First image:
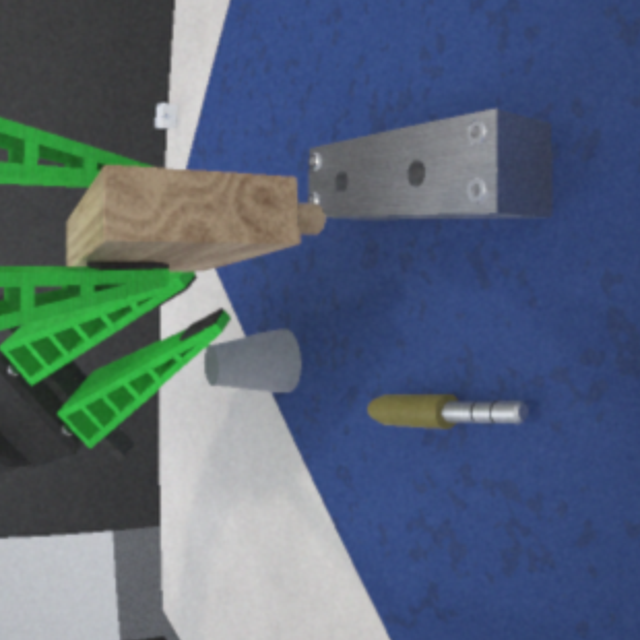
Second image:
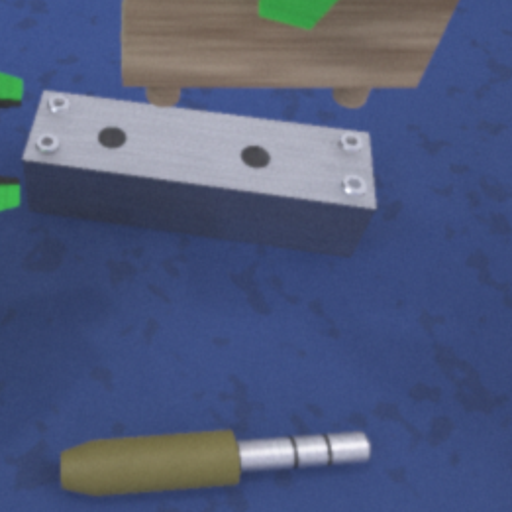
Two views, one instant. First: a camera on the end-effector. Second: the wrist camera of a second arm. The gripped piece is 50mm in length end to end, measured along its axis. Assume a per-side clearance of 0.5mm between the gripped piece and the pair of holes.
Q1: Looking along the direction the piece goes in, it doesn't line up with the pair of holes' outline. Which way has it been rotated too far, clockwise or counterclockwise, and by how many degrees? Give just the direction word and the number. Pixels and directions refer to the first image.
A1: counterclockwise 10
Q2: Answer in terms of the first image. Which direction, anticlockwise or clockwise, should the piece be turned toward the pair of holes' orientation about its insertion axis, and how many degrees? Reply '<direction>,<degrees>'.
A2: clockwise,10
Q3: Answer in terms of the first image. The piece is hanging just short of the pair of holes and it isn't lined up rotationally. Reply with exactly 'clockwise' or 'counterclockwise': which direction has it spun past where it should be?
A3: counterclockwise
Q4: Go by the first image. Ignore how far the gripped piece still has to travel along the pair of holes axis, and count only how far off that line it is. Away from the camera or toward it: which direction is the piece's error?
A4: Toward the camera.
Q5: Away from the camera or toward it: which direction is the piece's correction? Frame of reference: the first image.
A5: Away from the camera.
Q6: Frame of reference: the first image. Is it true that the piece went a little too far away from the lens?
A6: No
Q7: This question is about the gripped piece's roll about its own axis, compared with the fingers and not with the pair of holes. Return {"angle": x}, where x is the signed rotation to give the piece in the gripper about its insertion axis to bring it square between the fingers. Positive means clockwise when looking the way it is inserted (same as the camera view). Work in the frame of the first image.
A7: {"angle": 10}
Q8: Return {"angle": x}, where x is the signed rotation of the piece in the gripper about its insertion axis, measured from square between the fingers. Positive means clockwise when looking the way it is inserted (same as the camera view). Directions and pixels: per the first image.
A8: {"angle": -10}
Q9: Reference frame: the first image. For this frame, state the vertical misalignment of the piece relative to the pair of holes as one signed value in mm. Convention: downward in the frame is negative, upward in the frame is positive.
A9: -17.1 mm
